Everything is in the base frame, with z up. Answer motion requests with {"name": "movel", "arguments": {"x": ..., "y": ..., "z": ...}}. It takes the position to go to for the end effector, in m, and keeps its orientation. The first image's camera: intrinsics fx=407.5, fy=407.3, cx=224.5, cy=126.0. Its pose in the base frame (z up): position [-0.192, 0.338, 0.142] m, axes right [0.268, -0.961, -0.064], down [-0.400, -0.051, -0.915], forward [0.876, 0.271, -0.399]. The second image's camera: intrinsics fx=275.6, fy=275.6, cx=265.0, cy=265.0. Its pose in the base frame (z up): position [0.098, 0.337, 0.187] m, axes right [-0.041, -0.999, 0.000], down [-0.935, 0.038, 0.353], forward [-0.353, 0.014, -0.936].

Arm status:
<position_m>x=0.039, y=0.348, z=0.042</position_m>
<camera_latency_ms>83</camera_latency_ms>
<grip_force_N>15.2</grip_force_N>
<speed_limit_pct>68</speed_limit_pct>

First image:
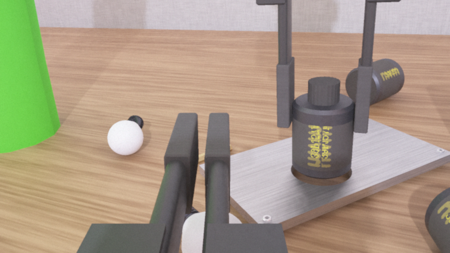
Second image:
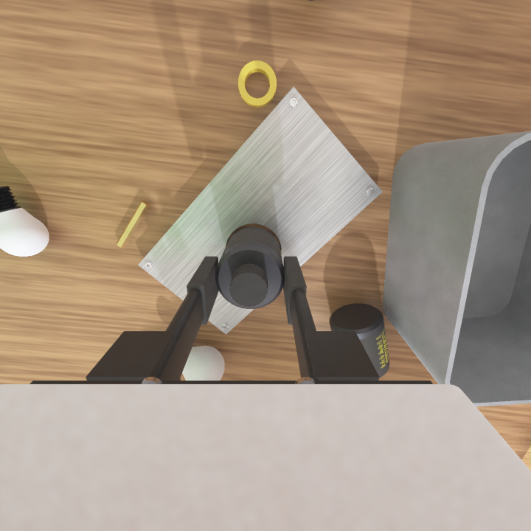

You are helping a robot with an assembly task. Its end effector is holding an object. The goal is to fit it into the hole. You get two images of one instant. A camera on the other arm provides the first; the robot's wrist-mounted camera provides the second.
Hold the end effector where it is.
{"name": "movel", "arguments": {"x": 0.039, "y": 0.348, "z": 0.042}}
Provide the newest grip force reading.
15.2 N
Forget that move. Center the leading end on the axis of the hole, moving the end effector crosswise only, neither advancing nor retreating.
{"name": "movel", "arguments": {"x": 0.039, "y": 0.348, "z": 0.042}}
